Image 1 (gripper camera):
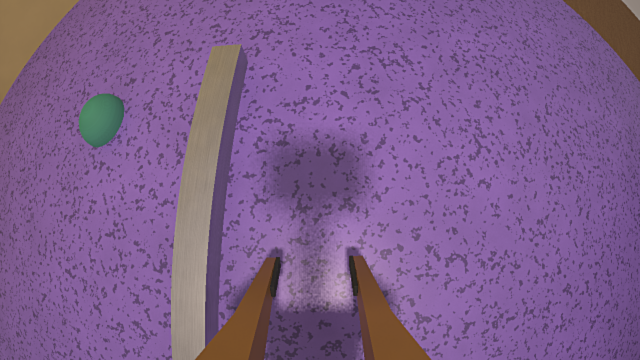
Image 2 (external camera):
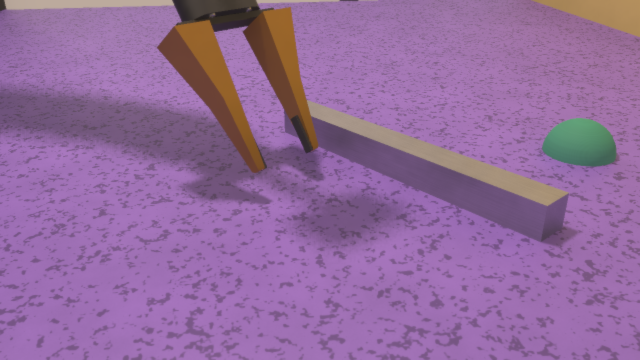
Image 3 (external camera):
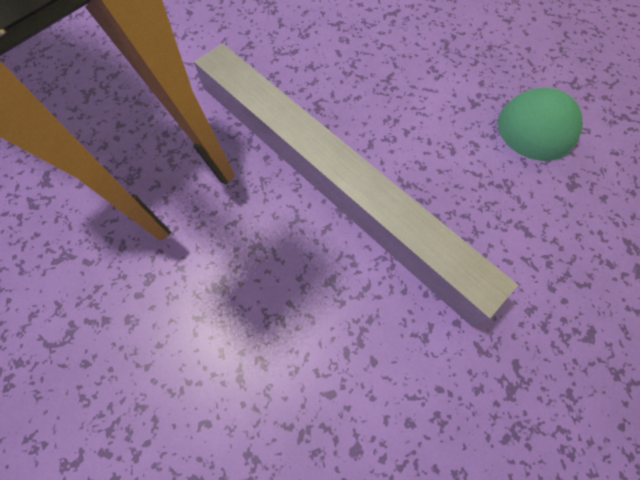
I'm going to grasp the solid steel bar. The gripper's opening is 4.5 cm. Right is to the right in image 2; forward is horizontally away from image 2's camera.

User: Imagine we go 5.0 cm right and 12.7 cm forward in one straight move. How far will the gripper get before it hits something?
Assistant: About 4.8 cm
